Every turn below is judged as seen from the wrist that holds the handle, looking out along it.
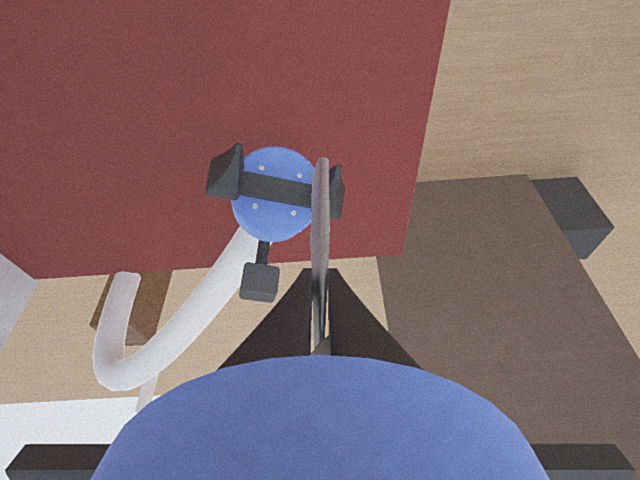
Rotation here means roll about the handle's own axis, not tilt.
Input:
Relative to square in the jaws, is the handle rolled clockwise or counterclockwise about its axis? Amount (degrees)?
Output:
Clockwise, 21 deg
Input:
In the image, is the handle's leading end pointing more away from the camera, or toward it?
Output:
Away
